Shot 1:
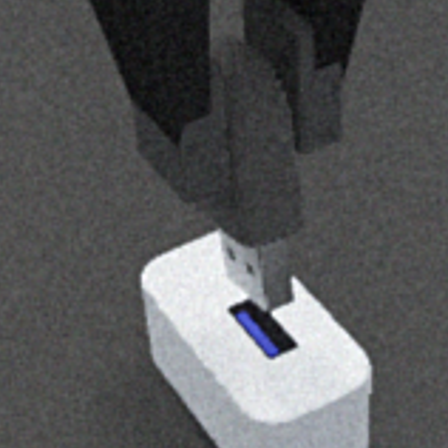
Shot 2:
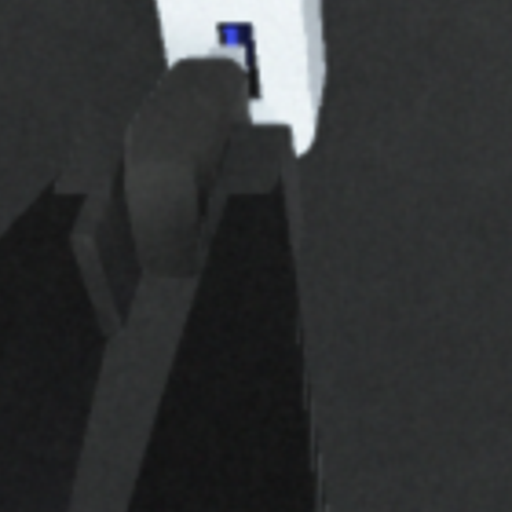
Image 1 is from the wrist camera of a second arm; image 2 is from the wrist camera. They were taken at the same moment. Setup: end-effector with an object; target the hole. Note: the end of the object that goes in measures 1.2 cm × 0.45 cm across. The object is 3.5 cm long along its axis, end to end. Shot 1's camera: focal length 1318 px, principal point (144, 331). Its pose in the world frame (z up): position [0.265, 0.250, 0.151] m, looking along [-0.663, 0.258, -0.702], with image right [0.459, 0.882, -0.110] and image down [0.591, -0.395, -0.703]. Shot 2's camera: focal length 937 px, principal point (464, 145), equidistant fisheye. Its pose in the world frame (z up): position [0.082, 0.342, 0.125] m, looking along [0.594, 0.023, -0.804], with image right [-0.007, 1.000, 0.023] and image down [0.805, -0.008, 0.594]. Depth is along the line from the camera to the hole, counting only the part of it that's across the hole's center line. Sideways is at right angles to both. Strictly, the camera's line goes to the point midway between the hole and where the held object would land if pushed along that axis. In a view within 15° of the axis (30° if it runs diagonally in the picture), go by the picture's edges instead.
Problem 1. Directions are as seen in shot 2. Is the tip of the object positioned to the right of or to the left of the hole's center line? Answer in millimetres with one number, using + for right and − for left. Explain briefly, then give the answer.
Tip at (231, 88), hole at (239, 62)
Gap along the axis ≈ 7.0 mm
Pushed straight in, it lands at (240, 61)
Its miss has a component of 0.9 px right
Scale that way ≈ 7.23 px/mm
Offset = 0.9 / 7.23 = 0.1 mm
Final answer: 0.1
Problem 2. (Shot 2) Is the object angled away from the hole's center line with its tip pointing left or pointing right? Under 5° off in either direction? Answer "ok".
ok
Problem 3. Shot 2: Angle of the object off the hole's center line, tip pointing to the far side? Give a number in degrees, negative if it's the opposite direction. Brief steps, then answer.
If it were straight, the object would be seen about 35° from end-on
It's seen about 24° from end-on
Its back end leans 35 - 24 = 11° to the near side, so its tip points to the far side
Final answer: 11
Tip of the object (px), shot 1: (260, 290)
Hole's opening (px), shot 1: (262, 327)
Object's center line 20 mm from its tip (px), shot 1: (239, 162)
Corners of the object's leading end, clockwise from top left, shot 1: (226, 278), (253, 267), (296, 302), (268, 314)
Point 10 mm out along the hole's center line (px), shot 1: (258, 275)
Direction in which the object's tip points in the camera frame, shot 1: [0.19, 0.81, 0.55]
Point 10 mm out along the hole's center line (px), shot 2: (226, 102)
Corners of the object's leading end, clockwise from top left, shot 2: (210, 45), (244, 44), (252, 130), (219, 131)
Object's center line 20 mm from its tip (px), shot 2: (198, 154)
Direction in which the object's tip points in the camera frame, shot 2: [-0.04, -0.42, 0.91]
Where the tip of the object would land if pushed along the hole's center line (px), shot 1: (262, 325)
